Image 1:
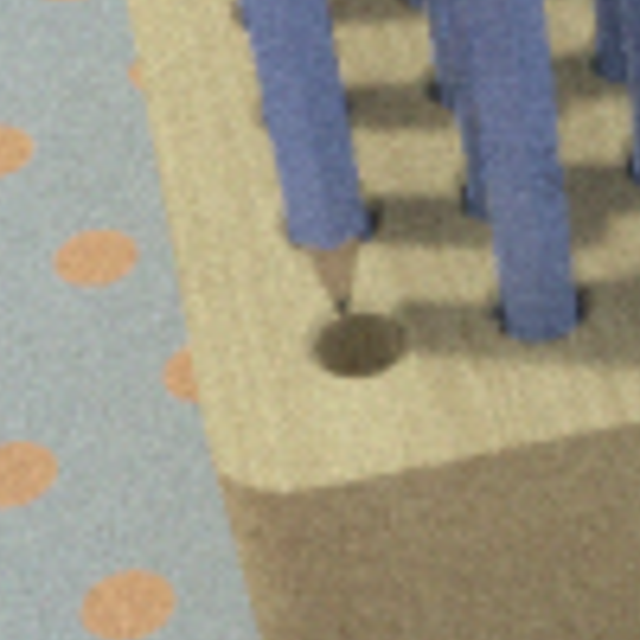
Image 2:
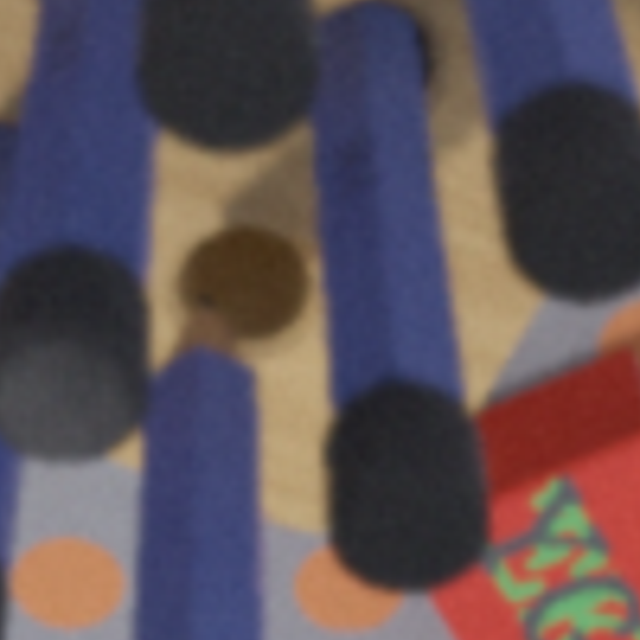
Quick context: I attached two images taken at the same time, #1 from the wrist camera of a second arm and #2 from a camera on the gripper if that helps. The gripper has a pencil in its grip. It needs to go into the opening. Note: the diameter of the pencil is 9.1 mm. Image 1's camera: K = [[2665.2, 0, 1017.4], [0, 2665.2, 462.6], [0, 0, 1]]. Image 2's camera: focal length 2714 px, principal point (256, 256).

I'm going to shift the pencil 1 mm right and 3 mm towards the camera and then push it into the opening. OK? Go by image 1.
Yes. It's already straight, so go ahead.
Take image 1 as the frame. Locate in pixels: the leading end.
(344, 312)
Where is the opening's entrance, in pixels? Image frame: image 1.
(359, 338)
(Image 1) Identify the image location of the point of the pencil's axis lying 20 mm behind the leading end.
(317, 180)
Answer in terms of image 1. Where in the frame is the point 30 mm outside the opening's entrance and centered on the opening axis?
(320, 136)
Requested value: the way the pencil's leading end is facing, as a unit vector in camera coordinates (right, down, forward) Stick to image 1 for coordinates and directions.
[-0.05, 0.66, 0.75]
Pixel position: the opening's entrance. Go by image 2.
(244, 291)
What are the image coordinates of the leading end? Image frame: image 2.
(205, 300)
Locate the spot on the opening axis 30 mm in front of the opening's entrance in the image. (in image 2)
(246, 517)
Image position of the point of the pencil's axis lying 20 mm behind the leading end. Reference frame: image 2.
(203, 446)
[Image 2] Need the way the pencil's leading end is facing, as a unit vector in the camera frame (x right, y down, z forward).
[-0.01, -0.48, 0.88]
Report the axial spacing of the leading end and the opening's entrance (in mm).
2
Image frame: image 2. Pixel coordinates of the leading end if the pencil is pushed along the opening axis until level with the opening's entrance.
(205, 289)
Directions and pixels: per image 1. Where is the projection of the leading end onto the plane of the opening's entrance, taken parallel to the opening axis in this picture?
(346, 323)
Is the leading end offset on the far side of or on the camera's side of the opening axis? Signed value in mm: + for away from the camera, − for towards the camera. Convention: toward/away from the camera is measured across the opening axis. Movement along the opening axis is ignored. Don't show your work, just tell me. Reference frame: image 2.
0
